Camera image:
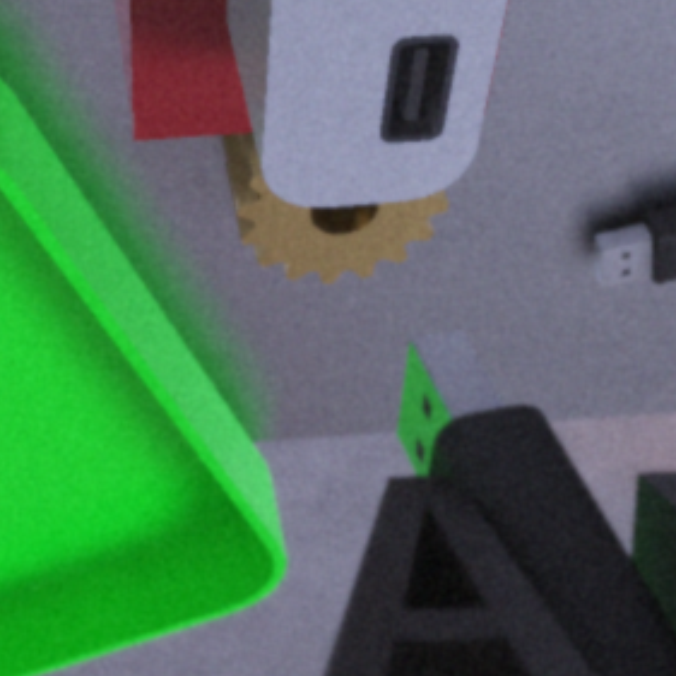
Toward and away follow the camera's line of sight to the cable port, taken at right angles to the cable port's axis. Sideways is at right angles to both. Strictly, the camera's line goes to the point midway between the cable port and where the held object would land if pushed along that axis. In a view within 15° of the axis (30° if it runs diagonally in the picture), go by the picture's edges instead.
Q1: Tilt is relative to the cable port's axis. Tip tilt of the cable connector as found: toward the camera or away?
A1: As found, the tip is tilted 3° away from the camera.
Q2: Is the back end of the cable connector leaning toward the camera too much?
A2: Yes
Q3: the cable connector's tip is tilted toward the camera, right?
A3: no
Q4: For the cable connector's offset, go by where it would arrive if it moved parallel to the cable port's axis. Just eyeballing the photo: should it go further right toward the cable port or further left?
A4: It should go further right.
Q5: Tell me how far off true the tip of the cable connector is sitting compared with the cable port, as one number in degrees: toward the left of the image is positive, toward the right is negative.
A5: 8°
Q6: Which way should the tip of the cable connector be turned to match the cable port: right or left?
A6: Right
